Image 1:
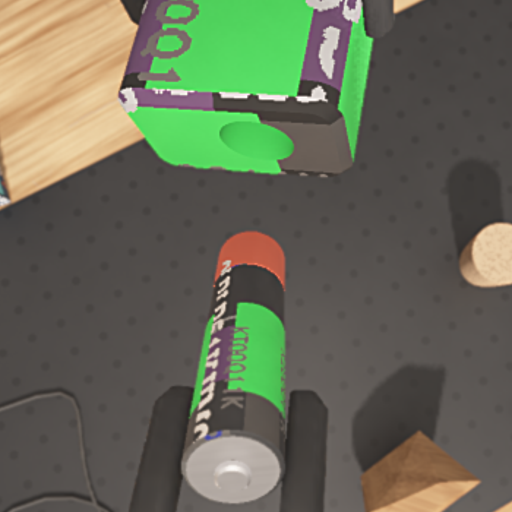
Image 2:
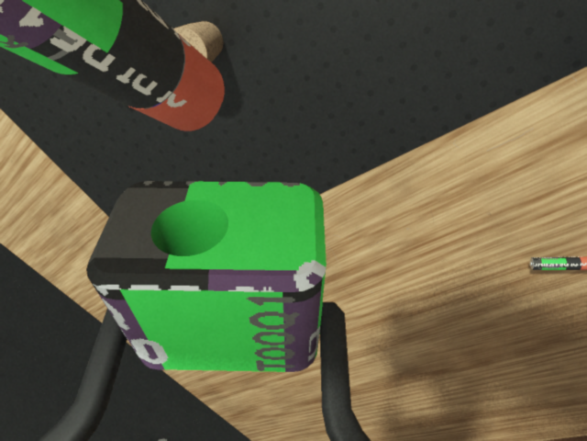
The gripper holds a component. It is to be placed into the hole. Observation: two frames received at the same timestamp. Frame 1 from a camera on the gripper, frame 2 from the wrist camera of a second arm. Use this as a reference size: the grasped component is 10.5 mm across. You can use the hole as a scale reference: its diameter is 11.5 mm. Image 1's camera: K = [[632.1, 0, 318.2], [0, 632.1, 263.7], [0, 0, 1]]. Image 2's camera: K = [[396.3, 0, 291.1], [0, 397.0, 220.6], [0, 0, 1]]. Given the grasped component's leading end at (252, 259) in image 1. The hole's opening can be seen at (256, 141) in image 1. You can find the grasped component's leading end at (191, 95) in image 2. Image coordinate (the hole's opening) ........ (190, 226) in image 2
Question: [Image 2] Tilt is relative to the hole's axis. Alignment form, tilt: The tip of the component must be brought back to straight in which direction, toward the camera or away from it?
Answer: The tip must be brought back 36° toward the camera.
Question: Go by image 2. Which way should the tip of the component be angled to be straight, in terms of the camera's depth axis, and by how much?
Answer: Toward the camera, 36°
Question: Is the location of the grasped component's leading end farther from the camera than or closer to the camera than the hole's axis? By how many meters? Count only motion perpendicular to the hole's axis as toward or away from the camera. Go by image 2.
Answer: Farther, 0.0108 m
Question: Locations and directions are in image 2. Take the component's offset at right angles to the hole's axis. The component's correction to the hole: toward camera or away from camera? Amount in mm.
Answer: Toward camera, 10.8 mm.
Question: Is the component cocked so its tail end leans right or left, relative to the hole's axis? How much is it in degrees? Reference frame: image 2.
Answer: Left, 27°
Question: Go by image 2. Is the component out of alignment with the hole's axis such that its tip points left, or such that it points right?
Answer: Right
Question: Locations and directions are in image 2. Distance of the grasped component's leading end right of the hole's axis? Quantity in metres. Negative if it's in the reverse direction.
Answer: 0.0045
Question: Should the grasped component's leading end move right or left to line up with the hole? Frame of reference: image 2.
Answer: Left
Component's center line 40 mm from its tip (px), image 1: (235, 442)
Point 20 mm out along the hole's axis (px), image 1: (230, 265)
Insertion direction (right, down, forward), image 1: [0.16, -0.94, 0.31]
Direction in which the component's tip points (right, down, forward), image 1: [-0.05, -0.49, 0.87]
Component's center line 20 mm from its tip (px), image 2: (82, 22)
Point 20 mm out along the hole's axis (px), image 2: (156, 106)
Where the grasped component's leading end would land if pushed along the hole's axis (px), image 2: (208, 175)
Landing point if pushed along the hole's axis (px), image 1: (268, 176)
